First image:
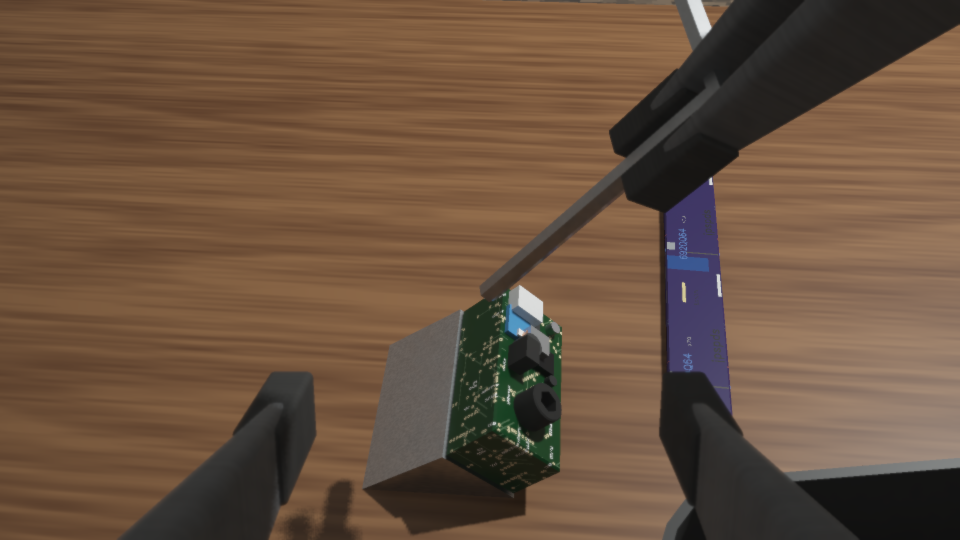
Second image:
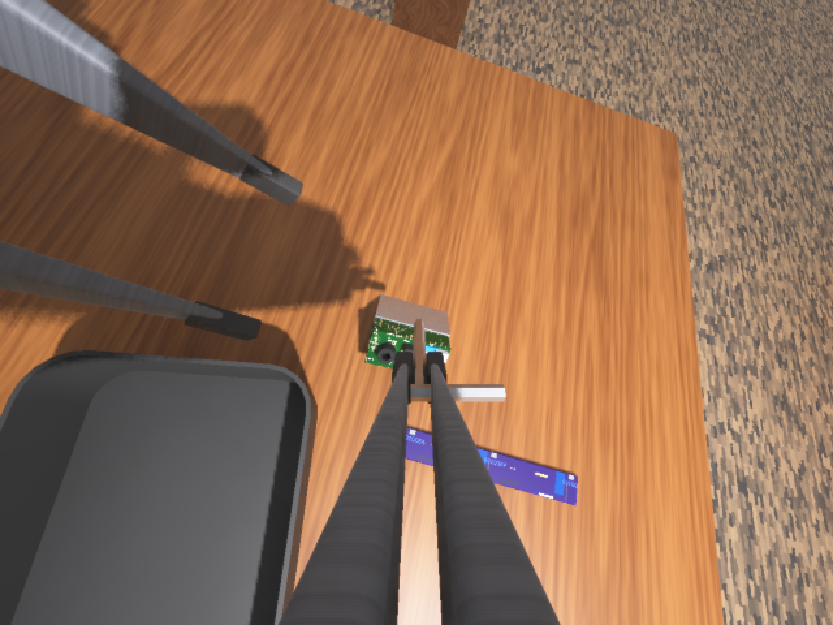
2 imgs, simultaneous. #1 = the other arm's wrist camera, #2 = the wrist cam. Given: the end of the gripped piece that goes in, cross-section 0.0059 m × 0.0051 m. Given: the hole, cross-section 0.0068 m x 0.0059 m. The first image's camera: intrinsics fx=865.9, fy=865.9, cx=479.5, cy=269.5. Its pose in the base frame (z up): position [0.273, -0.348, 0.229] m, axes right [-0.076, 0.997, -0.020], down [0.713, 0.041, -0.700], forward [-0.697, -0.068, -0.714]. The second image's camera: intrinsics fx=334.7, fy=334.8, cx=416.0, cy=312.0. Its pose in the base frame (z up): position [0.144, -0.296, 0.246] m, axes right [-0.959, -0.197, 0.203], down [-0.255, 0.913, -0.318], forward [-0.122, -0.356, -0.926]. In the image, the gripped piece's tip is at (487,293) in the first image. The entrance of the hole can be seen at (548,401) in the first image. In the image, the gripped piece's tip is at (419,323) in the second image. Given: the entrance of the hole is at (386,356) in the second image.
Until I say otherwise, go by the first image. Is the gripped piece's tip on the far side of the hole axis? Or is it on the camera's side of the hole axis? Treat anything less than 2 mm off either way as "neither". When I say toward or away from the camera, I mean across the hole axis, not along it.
camera's side
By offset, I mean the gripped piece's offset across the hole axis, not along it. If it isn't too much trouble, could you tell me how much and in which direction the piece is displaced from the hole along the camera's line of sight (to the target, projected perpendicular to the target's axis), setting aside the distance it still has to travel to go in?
11.9 mm toward the camera
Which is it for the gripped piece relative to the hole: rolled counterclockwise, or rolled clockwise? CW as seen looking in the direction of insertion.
counterclockwise
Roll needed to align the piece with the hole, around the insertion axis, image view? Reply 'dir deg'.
cw 17
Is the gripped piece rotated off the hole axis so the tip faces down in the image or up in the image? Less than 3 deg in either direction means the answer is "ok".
down
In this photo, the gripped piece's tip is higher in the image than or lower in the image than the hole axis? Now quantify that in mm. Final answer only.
higher, 33.7 mm
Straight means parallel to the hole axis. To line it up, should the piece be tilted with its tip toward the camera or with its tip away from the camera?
Tilt it 8° with its tip toward the camera.
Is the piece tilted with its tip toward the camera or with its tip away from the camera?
It's tilted 8° with its tip away from the camera.
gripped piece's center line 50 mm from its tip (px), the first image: (611,187)
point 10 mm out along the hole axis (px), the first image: (575,387)
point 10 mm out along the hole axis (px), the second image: (384,365)
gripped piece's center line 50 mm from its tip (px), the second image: (419,355)
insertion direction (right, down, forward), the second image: [-0.01, -0.42, 0.91]
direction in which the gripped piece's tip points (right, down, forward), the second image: [0.01, -0.26, 0.97]
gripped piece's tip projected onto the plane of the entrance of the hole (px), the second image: (419,316)
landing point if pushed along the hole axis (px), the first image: (464,308)
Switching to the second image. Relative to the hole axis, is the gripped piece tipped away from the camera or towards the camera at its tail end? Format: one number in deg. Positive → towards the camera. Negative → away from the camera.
9
